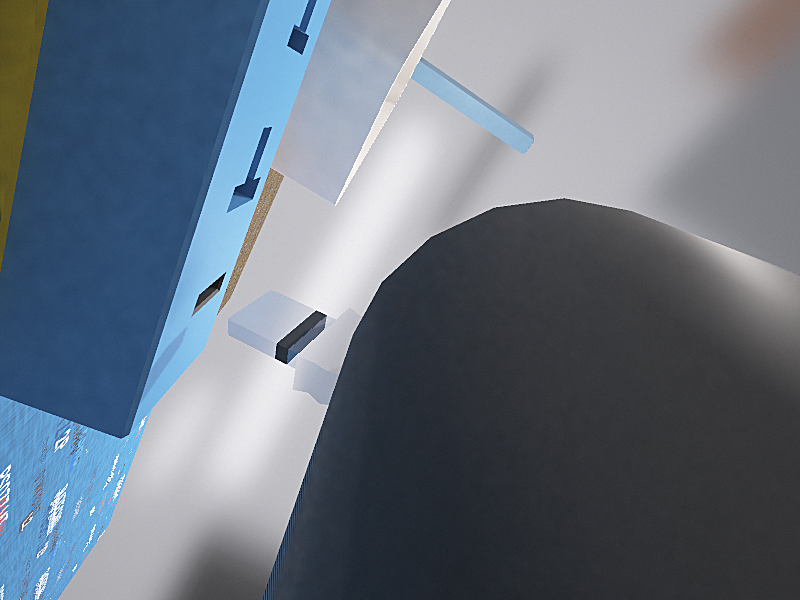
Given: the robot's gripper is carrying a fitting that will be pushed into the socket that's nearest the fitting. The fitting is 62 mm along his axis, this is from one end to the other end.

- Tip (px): (249, 310)
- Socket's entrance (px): (210, 292)
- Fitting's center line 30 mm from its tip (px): (338, 353)
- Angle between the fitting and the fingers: 70.1 degrees
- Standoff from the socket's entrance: 12.8 mm
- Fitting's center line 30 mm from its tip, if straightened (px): (343, 350)
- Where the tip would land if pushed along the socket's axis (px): (207, 292)
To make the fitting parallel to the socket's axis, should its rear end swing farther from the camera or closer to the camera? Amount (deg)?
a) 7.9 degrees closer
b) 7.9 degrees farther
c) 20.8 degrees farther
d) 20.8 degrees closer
c
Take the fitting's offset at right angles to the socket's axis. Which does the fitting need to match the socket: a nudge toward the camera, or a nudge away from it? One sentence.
It needs a nudge away from the camera.
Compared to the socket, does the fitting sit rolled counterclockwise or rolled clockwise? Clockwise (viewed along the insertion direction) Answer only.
Counterclockwise
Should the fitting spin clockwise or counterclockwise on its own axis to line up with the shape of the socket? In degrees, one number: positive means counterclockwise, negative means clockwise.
-14.6
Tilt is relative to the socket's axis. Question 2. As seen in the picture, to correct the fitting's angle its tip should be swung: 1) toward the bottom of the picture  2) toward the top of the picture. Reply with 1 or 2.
1
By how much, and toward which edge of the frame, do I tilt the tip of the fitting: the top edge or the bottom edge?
2.8° toward the bottom edge
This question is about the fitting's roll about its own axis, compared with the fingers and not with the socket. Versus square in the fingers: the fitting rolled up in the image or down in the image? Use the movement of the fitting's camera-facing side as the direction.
Down
